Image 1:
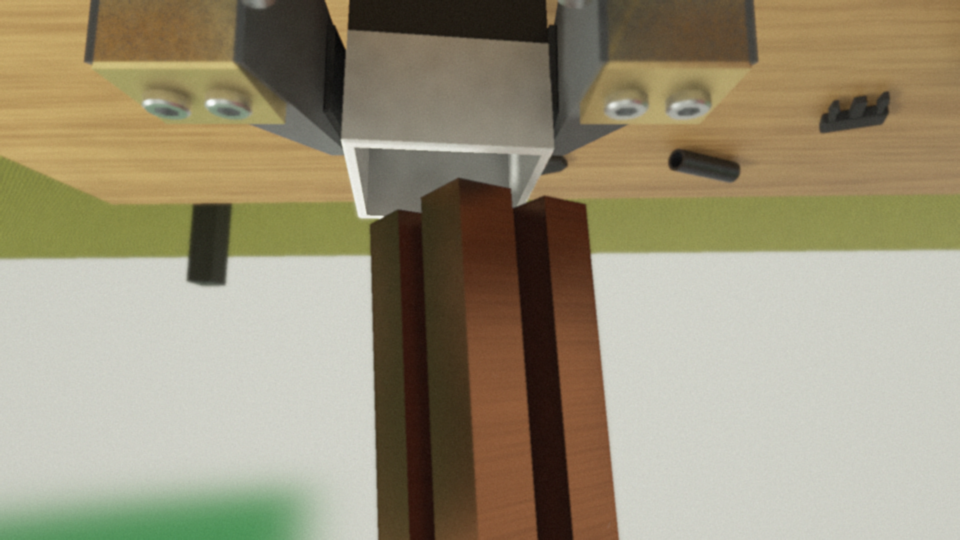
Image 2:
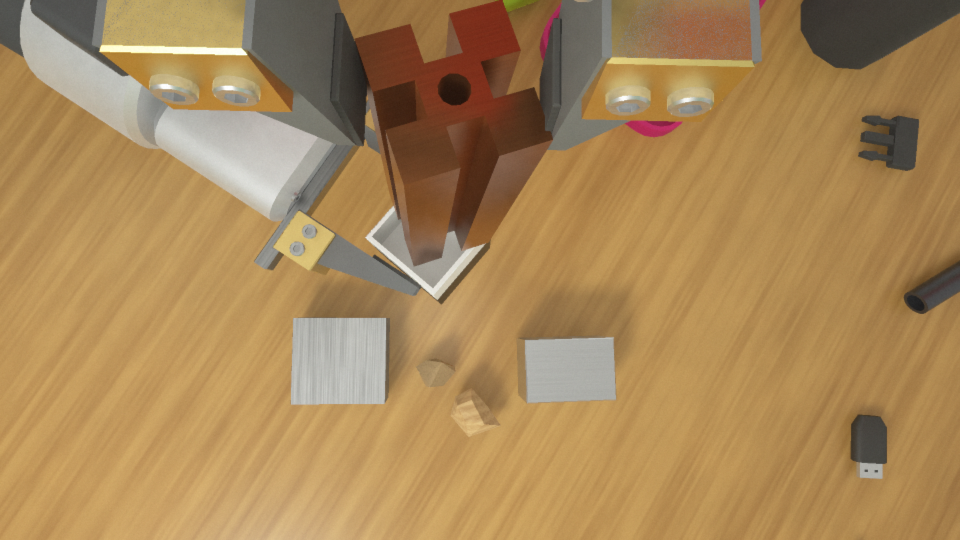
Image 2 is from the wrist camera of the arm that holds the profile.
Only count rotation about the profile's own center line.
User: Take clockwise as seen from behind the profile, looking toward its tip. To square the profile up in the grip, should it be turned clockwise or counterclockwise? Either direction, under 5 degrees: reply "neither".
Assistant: Clockwise
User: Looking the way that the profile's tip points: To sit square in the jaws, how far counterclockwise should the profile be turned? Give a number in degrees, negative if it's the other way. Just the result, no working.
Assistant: -20
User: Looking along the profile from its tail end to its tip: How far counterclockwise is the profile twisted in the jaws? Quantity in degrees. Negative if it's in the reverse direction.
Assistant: 20
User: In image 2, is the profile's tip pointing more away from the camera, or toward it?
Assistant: Away
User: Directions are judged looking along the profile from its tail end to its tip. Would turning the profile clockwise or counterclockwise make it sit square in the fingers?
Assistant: Clockwise
